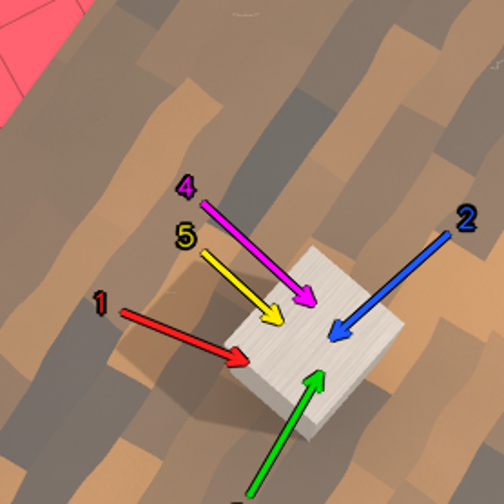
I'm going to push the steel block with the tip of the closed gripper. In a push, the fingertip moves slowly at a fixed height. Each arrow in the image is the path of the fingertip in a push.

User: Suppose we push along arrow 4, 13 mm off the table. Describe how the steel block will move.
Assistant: It slides, and turns clockwise by about 30° (seen from above).
